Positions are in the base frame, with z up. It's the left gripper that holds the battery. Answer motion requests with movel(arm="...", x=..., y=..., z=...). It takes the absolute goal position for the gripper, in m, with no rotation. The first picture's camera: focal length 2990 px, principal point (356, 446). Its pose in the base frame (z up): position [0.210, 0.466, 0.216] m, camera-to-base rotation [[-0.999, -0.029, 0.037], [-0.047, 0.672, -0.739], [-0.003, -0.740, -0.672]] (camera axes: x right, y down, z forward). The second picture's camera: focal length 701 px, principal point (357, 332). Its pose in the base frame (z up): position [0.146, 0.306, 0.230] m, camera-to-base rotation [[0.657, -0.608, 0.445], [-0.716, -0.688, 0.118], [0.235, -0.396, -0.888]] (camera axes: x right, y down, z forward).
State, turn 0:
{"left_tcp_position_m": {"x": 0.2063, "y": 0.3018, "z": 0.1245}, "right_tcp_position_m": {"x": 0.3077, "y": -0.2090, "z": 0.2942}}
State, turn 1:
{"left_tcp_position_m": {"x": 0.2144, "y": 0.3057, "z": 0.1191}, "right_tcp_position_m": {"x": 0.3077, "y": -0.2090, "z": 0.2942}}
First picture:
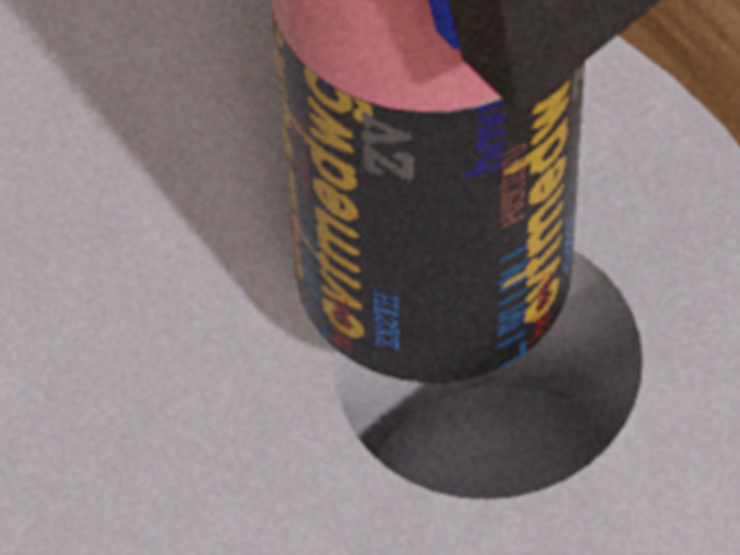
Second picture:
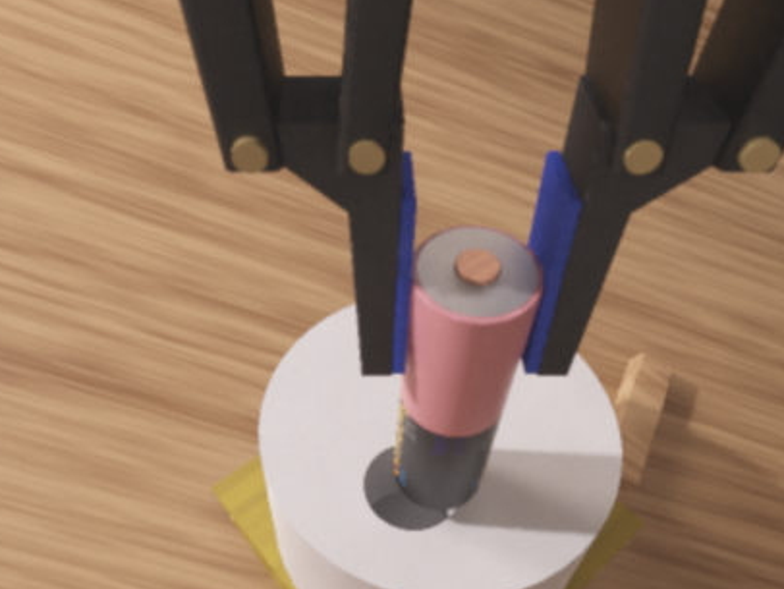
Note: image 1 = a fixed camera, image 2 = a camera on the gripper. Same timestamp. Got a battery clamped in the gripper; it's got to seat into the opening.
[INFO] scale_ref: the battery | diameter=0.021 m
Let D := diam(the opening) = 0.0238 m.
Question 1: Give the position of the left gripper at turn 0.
{"x": 0.2063, "y": 0.3018, "z": 0.1245}
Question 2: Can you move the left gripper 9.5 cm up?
movel(arm="left", x=0.2144, y=0.3057, z=0.2141)
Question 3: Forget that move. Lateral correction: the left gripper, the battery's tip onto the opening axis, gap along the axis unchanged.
movel(arm="left", x=0.2105, y=0.3097, z=0.1178)
